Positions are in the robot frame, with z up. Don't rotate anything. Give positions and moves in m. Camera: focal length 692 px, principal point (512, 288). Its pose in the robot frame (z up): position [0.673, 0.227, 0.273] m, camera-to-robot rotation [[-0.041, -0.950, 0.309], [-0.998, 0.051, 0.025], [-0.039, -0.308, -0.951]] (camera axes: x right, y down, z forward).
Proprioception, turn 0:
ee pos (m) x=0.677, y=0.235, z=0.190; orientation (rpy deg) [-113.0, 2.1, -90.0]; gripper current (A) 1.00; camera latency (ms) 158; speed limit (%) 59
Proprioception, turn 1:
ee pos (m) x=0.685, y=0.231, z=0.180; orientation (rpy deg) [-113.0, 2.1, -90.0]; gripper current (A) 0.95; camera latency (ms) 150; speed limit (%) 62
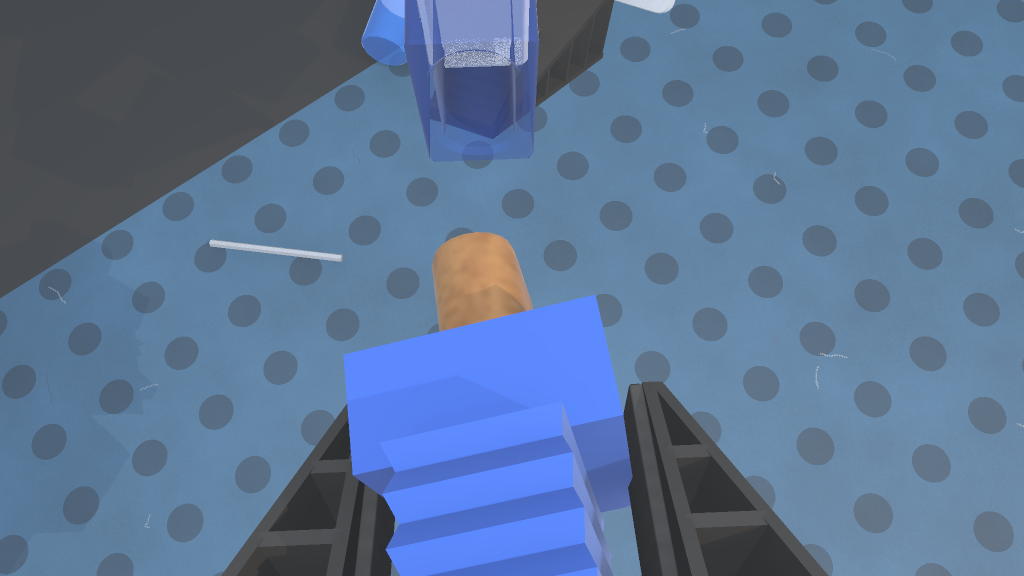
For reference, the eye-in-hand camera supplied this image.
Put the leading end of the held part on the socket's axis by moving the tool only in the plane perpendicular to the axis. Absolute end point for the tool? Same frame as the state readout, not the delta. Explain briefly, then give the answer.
Now at x=0.685, y=0.231, z=0.180
Move by x=0.000, y=0.000, z=0.005
x: 0.685 + 0.000 = 0.685
y: 0.231 + 0.000 = 0.231
z: 0.180 + 0.005 = 0.185
Final answer: x=0.685, y=0.231, z=0.185

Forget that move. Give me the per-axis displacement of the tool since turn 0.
x=0.008, y=-0.004, z=-0.010
